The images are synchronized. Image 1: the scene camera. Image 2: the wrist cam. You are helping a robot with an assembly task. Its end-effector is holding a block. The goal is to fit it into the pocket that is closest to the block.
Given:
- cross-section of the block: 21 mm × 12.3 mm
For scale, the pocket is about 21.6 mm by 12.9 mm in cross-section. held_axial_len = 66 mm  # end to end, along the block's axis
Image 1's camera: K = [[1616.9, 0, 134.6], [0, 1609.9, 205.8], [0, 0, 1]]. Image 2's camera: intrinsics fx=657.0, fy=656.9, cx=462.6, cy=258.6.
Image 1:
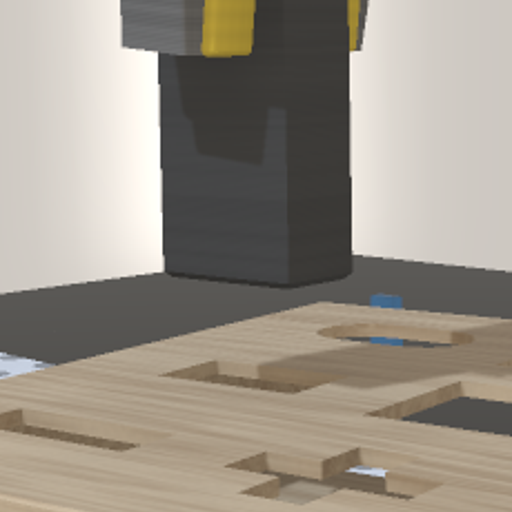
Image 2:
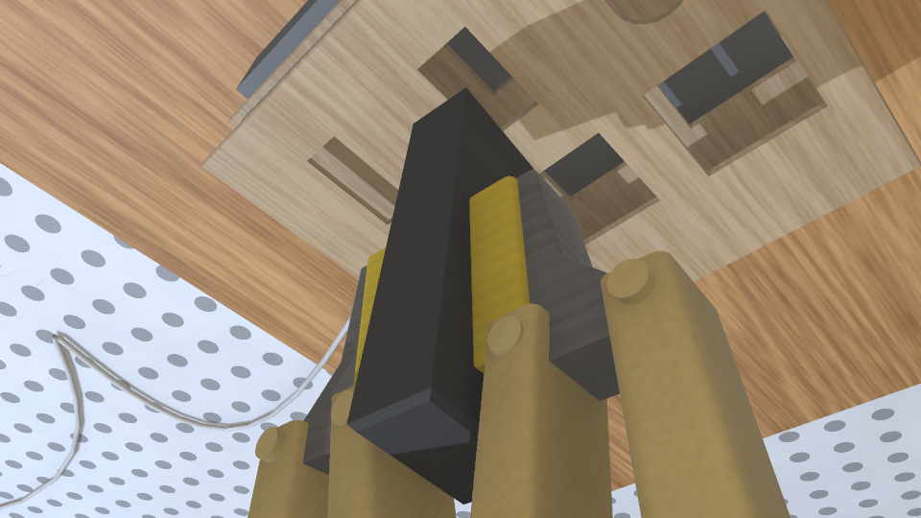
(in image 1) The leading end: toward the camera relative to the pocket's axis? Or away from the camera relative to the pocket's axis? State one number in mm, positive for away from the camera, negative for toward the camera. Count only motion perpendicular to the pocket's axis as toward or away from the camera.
-4
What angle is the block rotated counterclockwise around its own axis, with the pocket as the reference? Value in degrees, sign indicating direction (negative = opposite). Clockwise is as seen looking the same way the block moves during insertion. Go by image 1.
-5
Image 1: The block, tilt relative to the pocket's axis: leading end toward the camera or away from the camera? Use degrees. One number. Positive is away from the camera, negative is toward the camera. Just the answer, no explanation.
0
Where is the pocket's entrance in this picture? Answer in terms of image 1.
[252, 375]
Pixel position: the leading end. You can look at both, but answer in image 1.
[256, 278]
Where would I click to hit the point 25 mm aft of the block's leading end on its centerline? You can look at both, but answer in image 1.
[252, 81]
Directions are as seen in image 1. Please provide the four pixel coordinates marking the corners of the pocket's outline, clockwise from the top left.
[157, 375], [216, 359], [350, 376], [293, 394]
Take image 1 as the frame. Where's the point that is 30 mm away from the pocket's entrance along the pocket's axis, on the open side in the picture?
[248, 146]
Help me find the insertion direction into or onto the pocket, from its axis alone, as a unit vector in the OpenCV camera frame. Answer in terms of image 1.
[0.03, 1.00, 0.09]
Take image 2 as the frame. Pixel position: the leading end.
[474, 144]
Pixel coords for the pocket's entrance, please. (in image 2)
[478, 87]
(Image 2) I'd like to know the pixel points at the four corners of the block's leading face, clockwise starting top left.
[420, 122], [465, 91], [527, 165], [483, 191]
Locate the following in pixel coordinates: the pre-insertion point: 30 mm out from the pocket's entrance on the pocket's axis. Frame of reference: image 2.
[471, 175]
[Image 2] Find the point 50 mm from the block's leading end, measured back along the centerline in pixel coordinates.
[457, 351]
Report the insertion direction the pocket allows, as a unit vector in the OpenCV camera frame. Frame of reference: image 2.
[0.06, -0.67, 0.74]
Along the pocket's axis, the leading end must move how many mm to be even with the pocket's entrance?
14 mm
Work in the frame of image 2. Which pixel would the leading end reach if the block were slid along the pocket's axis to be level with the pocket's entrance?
[477, 107]
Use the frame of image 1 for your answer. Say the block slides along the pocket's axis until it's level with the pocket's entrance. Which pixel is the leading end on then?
[258, 382]
